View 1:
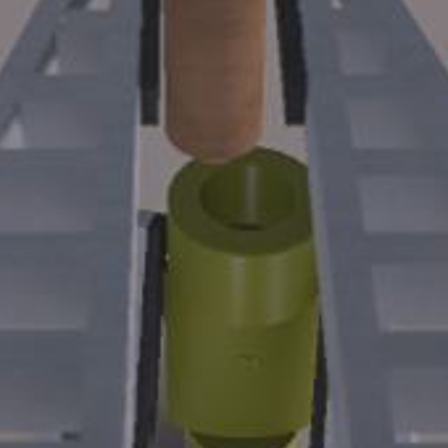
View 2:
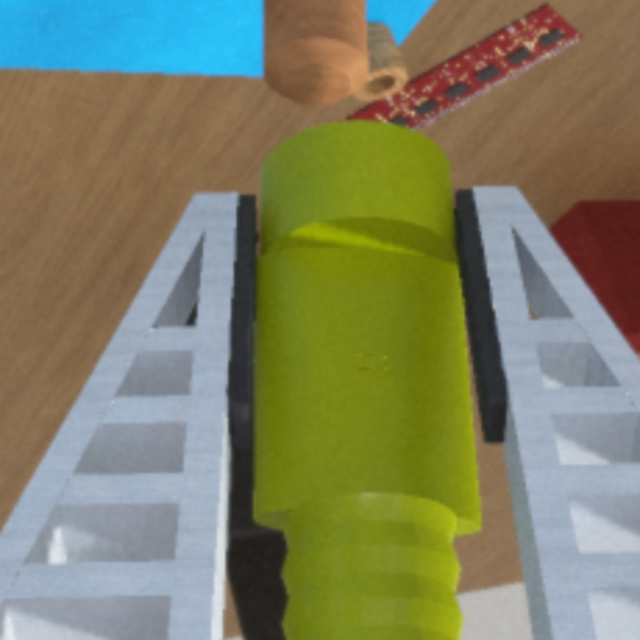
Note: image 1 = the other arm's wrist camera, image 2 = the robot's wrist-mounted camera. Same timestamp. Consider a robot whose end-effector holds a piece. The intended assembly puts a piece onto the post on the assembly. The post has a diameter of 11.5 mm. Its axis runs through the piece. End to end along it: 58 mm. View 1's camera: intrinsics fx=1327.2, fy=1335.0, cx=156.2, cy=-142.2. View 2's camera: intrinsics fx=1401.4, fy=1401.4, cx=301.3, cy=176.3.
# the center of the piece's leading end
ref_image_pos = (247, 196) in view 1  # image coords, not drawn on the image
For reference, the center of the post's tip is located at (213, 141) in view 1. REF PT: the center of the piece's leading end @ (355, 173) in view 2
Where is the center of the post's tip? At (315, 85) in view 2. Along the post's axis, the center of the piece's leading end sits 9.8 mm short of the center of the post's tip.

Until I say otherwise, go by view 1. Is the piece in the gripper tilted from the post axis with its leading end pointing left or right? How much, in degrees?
0 degrees

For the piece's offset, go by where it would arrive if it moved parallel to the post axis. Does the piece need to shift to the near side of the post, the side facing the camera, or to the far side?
near

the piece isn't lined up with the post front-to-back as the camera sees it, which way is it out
back, away from the camera

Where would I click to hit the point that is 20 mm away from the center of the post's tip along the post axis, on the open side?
(212, 268)

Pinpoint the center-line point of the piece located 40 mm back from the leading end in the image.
(242, 423)

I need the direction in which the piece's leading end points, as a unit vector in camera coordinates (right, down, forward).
[-0.01, -0.89, -0.46]

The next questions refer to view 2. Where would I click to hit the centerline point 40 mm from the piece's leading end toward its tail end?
(369, 547)

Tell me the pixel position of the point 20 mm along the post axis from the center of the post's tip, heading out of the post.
(319, 247)

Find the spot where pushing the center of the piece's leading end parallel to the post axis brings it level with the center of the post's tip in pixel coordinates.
(352, 98)

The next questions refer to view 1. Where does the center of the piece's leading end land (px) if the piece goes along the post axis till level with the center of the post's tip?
(248, 133)
